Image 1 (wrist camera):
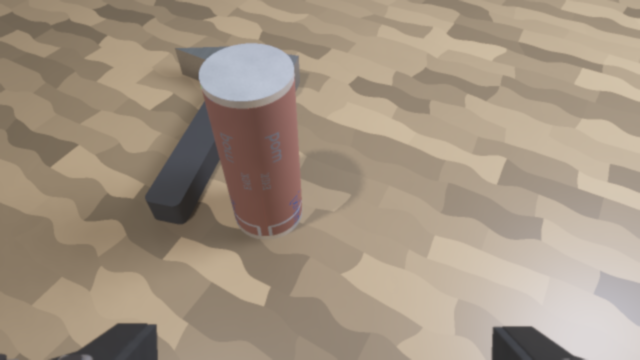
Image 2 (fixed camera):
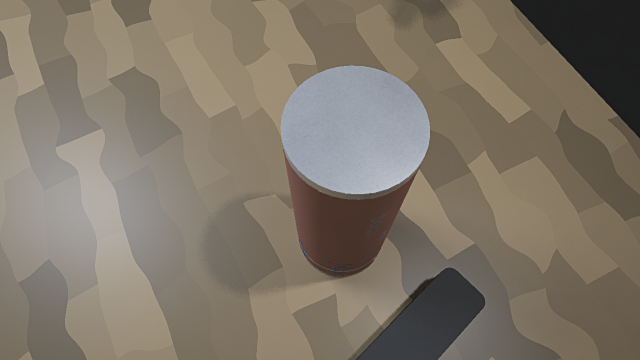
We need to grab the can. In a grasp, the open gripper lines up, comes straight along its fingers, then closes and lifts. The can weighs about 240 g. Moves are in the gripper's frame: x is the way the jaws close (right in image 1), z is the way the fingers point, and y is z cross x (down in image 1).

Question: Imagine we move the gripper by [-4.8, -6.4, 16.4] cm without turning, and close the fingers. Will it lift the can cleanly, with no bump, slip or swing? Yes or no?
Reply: Yes
